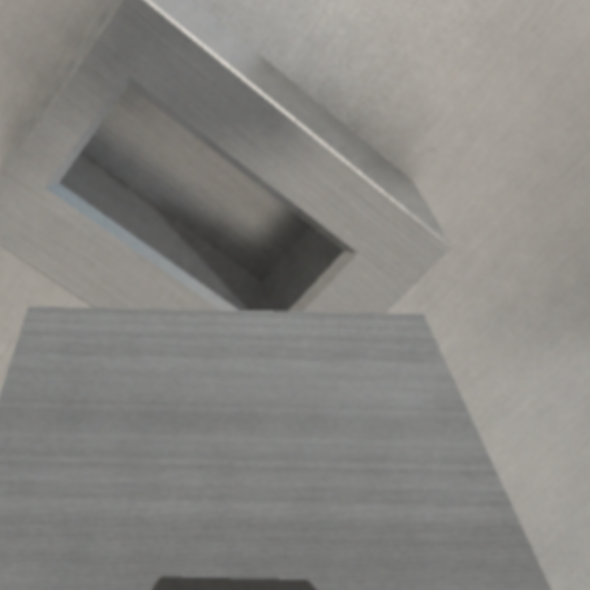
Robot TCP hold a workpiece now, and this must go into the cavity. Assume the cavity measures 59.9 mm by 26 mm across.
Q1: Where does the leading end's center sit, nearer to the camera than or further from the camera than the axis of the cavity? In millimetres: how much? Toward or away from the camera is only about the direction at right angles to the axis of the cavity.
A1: Nearer, 3.3 mm

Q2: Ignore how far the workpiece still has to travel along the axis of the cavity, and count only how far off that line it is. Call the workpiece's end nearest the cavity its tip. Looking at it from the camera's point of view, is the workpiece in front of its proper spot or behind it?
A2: front

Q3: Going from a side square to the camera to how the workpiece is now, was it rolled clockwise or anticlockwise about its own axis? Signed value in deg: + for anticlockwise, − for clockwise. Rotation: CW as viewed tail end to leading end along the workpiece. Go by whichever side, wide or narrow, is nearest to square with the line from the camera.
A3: -5

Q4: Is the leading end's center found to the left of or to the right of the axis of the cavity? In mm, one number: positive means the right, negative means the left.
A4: 1.9

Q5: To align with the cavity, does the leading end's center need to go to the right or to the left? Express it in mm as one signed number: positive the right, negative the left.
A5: -1.9

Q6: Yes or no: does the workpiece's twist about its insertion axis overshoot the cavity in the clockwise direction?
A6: No

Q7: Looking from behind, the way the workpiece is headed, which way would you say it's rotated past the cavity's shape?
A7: Counterclockwise.

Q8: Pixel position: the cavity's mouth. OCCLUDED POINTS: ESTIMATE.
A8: (204, 220)

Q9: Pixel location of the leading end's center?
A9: (222, 378)

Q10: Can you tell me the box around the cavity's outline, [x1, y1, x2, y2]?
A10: [57, 87, 345, 335]

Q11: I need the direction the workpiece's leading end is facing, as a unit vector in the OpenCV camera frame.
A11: [0.02, -0.54, 0.84]

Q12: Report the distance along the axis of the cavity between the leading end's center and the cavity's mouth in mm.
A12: 72.1 mm

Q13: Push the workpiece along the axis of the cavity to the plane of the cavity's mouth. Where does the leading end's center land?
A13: (212, 205)

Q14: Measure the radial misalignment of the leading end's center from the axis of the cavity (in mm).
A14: 3.9 mm
